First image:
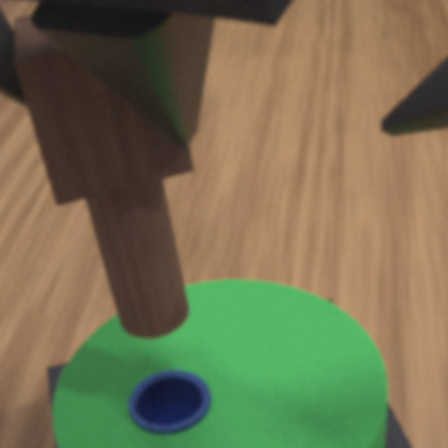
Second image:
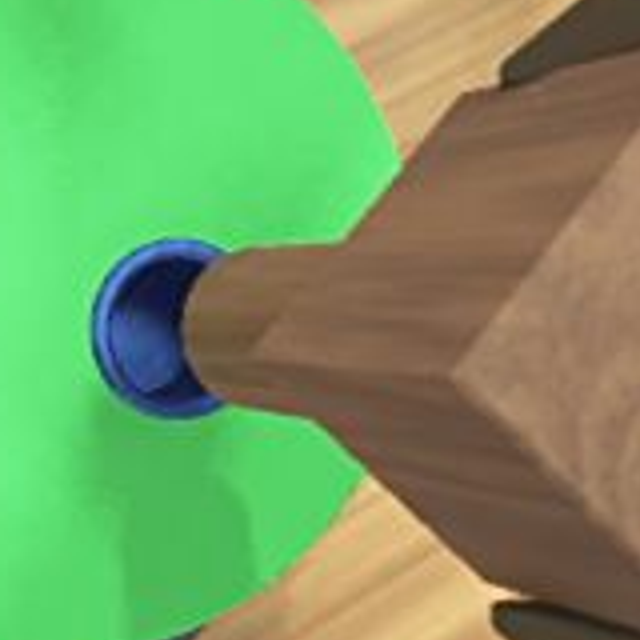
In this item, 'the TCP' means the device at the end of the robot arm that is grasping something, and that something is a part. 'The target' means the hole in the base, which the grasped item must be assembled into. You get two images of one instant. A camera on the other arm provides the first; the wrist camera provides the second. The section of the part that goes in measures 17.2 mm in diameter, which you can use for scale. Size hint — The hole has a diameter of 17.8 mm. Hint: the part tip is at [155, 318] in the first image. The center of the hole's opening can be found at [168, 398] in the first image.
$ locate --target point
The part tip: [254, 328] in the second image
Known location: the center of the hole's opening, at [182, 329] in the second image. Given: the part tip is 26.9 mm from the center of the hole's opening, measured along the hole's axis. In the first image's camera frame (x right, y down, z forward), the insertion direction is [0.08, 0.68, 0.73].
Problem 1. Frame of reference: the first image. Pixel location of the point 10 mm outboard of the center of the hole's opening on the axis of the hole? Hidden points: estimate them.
[162, 371]

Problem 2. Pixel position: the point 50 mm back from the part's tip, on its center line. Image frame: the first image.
[111, 136]

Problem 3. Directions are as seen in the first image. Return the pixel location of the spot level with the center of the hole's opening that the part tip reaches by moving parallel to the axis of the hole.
[171, 395]

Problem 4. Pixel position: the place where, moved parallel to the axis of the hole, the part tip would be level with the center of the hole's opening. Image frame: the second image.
[173, 328]

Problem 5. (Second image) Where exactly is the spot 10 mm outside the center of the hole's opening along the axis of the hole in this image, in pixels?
[210, 329]

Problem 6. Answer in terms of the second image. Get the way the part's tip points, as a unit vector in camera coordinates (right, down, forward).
[-0.36, -0.02, 0.93]

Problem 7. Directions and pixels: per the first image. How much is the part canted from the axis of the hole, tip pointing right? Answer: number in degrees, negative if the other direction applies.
+2

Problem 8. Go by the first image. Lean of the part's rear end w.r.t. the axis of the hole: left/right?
Left

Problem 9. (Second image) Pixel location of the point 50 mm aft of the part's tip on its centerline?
[505, 341]

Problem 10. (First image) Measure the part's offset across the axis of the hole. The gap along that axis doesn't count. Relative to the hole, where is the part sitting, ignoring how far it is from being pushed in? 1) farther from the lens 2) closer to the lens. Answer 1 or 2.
1

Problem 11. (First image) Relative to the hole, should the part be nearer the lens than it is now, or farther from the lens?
Nearer

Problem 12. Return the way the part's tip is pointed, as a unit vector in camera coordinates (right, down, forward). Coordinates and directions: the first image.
[0.11, 0.68, 0.73]

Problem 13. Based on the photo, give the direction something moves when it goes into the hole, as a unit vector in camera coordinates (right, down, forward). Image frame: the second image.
[-0.34, 0.00, 0.94]
